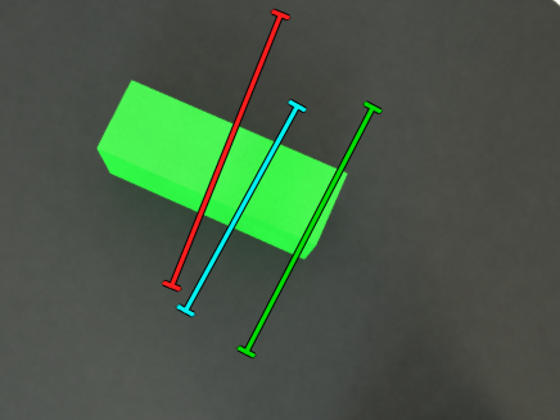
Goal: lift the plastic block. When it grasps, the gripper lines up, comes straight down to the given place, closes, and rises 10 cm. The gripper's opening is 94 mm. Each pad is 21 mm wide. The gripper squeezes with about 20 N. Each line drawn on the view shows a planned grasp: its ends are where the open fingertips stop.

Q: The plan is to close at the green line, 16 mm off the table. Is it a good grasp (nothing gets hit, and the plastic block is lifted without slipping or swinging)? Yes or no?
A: Yes
